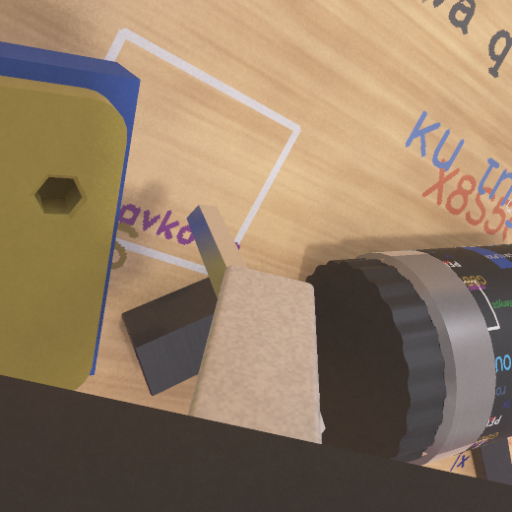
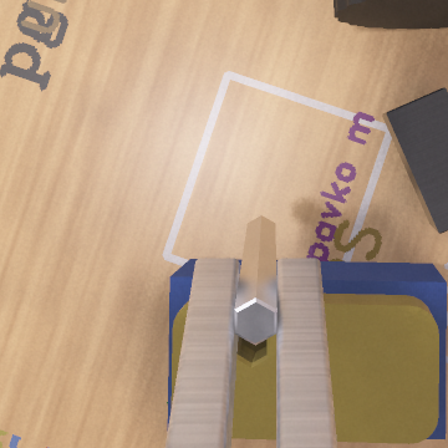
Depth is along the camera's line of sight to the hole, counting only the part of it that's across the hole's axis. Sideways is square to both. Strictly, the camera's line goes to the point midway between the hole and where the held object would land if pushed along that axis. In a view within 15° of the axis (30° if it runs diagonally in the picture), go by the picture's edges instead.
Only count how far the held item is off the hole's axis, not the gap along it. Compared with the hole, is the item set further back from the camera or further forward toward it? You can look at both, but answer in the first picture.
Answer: Further back
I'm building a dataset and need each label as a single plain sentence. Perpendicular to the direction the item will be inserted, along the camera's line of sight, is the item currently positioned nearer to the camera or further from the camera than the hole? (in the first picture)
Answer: It is positioned further from the camera.
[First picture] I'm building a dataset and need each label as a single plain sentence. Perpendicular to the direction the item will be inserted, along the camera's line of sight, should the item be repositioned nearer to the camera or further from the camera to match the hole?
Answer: It should be repositioned nearer to the camera.
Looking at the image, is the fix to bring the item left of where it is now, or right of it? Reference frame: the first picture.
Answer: The fix is to bring it left.
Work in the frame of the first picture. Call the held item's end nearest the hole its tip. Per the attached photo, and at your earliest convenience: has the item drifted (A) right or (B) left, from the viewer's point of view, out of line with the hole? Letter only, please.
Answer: A
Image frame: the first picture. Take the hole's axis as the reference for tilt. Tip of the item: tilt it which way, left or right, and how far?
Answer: 8° to the left
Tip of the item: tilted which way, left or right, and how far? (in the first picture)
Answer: 8° to the right
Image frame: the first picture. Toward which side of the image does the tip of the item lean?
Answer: Right
